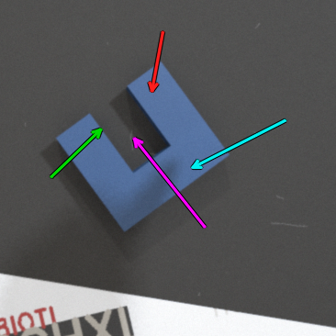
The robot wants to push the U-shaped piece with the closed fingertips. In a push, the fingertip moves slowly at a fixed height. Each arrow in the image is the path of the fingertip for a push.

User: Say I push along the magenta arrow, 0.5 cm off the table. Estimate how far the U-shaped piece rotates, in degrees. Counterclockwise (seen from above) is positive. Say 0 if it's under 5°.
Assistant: 0

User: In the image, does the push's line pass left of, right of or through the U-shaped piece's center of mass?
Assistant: Through it

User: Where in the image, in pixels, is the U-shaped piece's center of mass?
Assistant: [145, 151]

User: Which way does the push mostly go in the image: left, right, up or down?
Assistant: up
